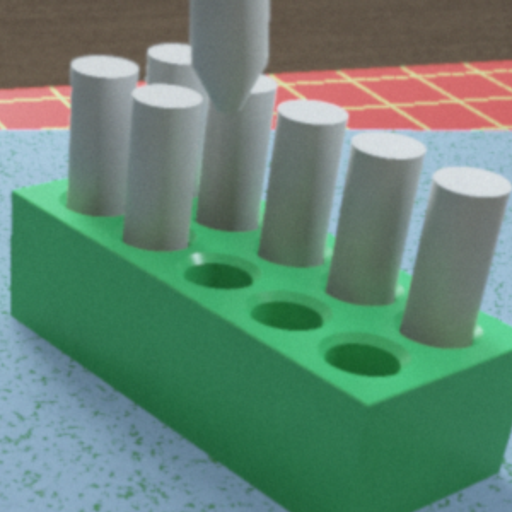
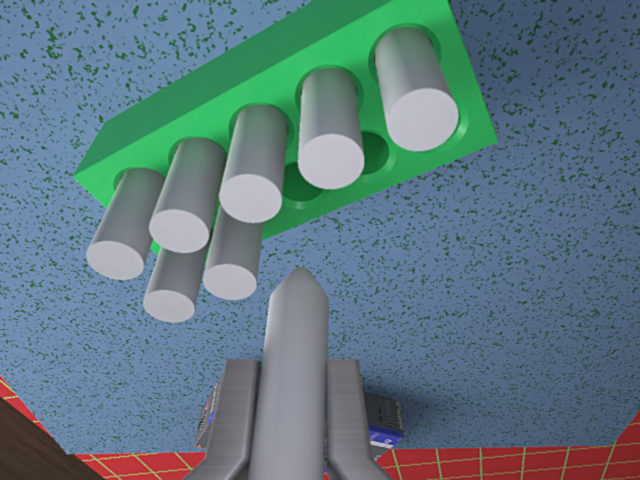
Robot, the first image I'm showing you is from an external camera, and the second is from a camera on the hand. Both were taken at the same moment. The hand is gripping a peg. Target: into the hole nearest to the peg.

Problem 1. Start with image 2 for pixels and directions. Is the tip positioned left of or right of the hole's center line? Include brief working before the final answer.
Tip at [301, 272], hole at [300, 185]
Gap along the axis ≈ 37.8 mm
Pushed straight in, it lands at [304, 191]
Its miss has a component of 4.4 px right
Scale that way ≈ 2.95 px/mm
Offset = 4.4 / 2.95 = 1.5 mm
So: right
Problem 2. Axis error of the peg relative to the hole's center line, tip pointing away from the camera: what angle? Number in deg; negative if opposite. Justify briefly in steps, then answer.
Tip at [301, 272]
50 mm back along its center line: [288, 452]
If it were straight, that would be at [295, 443]
The difference has a component of 10.8 px away from the camera
At about 2.06 px/mm, that's 10.8 / 2.06 = 5.2 mm
Its back end leans asin(5.2 / 50) = 6° that way, so its tip points toward the camera
So: -6
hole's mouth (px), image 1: [219, 270]
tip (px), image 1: [228, 109]
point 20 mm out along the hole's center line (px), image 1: [228, 187]
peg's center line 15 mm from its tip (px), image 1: [229, 36]
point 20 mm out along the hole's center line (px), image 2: [298, 225]
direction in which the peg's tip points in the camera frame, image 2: [0.04, -0.75, 0.66]
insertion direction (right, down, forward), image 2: [0.00, -0.68, 0.73]
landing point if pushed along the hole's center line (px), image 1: [210, 273]
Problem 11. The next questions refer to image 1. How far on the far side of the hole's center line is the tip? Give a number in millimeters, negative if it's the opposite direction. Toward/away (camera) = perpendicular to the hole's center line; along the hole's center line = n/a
-1.9
